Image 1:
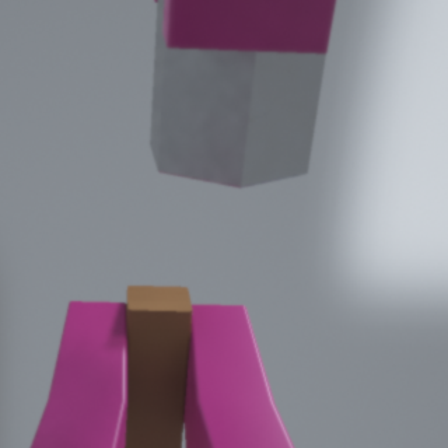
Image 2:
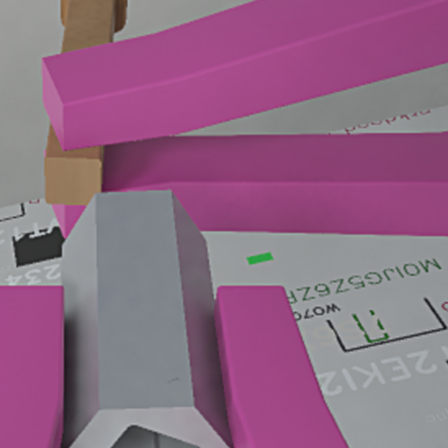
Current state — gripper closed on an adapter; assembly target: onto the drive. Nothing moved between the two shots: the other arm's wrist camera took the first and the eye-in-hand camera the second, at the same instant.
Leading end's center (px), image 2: [133, 241]
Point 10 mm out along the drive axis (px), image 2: [68, 218]
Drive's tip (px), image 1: [158, 298]

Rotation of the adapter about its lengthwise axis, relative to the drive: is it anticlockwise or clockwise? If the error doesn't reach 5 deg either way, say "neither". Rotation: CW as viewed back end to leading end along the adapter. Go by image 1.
Clockwise
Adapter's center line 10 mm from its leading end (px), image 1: [233, 78]

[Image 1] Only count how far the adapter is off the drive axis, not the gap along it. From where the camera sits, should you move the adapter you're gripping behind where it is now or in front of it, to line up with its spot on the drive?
Behind

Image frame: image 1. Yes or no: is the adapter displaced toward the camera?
Yes
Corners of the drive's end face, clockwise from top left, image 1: [127, 285], [187, 286], [192, 311], [128, 309]
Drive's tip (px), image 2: [72, 182]
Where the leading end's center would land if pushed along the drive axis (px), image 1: [210, 329]
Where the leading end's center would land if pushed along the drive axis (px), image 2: [137, 150]
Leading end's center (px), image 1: [225, 160]

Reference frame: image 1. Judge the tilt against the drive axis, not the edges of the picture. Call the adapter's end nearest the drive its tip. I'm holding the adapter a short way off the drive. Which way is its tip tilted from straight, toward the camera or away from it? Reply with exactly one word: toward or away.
away

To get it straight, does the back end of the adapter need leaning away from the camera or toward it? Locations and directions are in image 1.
Away from the camera
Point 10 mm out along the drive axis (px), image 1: [162, 234]
